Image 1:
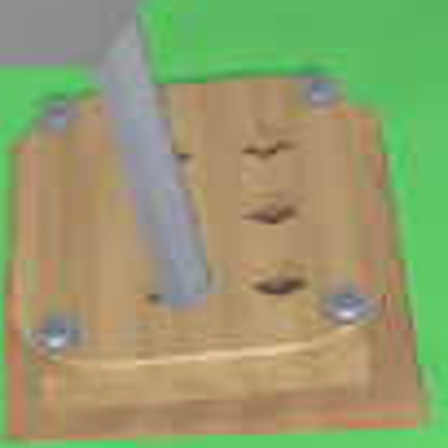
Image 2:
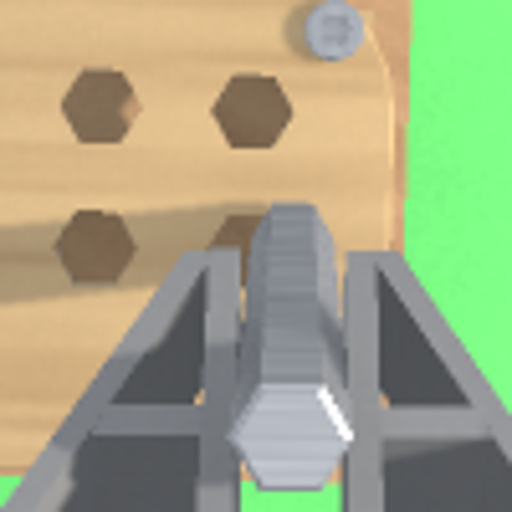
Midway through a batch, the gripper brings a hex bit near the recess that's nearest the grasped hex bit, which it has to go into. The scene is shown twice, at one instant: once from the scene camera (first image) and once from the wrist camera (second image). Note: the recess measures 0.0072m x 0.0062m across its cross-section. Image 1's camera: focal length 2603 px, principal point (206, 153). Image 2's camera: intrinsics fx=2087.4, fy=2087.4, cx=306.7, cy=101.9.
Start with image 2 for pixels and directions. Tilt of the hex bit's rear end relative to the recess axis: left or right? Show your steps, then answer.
Tip at (292, 237)
50 mm back along its center line: (291, 380)
If it were straight, that would be at (323, 280)
The difference has a component of 31.3 px left
At about 16.45 px/mm, that's 31.3 / 16.45 = 1.9 mm
Its rear end leans asin(1.9 / 50) = 2° that way, so its tip points right
Answer: Left
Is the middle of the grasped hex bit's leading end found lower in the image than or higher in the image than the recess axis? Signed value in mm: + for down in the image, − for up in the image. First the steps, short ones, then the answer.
Tip at (292, 237), recess at (247, 252)
Gap along the axis ≈ 2.0 mm
Pushed straight in, it lands at (291, 236)
Its miss has a component of 16.0 px up in the image
Scale that way ≈ 11.7 px/mm
Offset = 16.0 / 11.7 = 1.4 mm
Answer: -1.4
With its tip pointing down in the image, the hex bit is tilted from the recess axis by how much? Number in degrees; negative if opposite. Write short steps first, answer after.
Tip at (292, 237)
50 mm back along its center line: (291, 380)
If it were straight, that would be at (323, 280)
The difference has a component of 100.5 px down in the image
At about 16.48 px/mm, that's 100.5 / 16.48 = 6.1 mm
Its rear end leans asin(6.1 / 50) = 7° that way, so its tip points up in the image
Answer: -7
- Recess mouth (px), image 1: (174, 287)
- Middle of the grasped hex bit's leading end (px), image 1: (187, 294)
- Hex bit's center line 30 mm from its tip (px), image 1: (125, 80)
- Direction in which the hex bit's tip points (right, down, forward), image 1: [0.22, 0.79, 0.58]
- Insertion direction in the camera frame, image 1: [0.09, 0.79, 0.61]
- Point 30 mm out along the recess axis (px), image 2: (254, 277)
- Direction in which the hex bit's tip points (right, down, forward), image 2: [-0.01, -0.11, 0.99]
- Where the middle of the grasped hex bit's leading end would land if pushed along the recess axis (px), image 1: (188, 307)
